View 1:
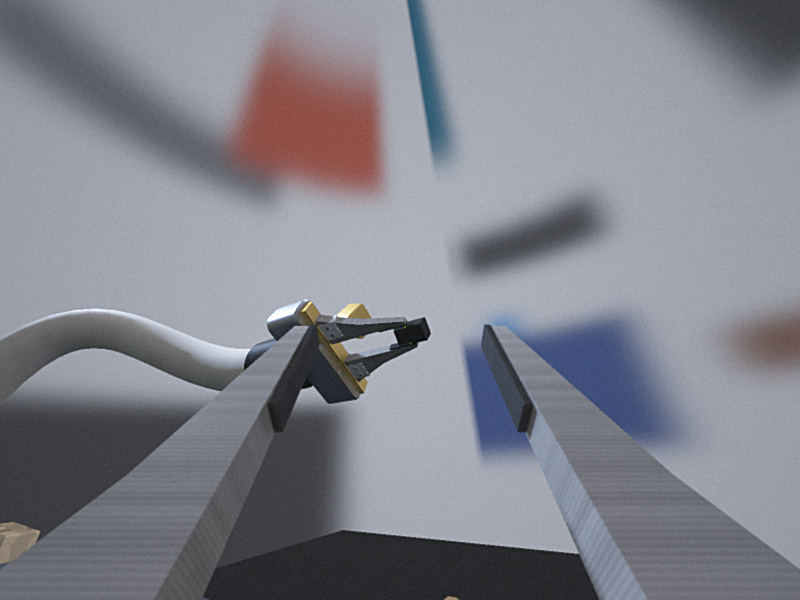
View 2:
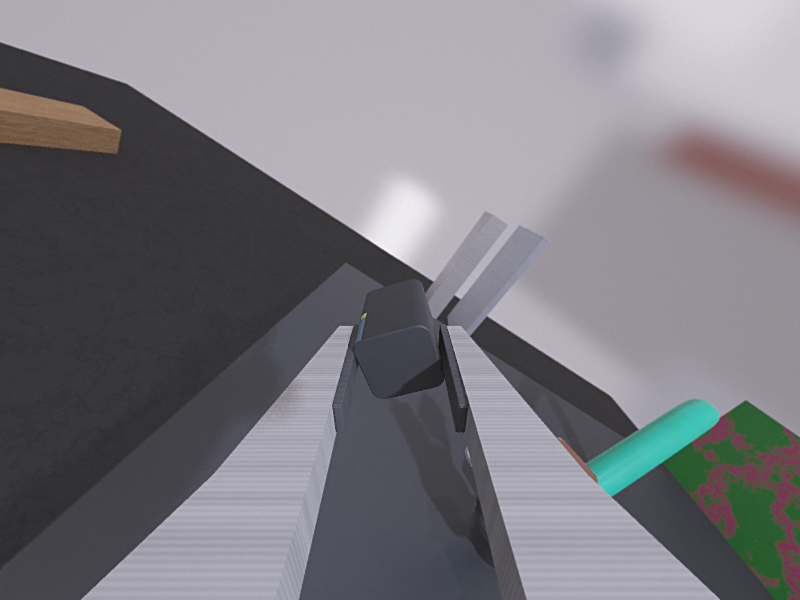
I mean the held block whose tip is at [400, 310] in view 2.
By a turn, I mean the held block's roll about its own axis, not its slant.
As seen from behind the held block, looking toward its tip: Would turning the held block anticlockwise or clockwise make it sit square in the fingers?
clockwise

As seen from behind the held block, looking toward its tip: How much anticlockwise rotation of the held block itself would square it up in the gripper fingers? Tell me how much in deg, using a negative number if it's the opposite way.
-17

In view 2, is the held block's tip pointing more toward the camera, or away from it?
away

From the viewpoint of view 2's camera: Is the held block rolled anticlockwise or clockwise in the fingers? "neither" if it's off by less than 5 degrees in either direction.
anticlockwise
